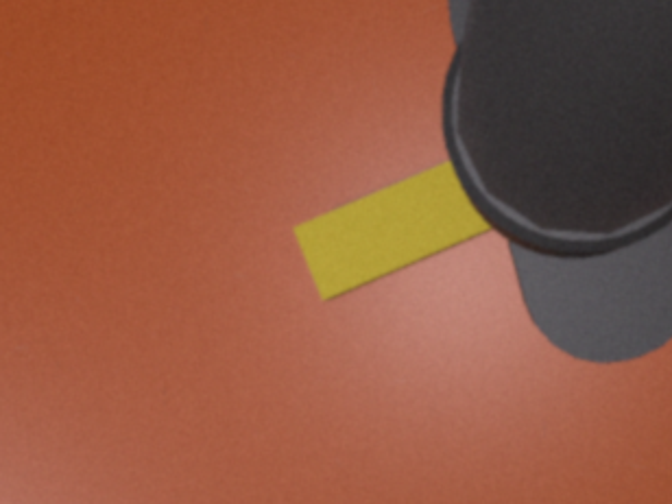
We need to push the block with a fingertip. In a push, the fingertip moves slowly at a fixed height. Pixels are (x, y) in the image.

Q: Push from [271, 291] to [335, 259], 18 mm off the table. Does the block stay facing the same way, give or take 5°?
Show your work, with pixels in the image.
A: In the image, it goes mostly right.
The center of mass is at [403, 225].
The push's line passes through the center of mass.
Pushing right, through the center of mass, slides it with almost no turn.
Answer: Yes
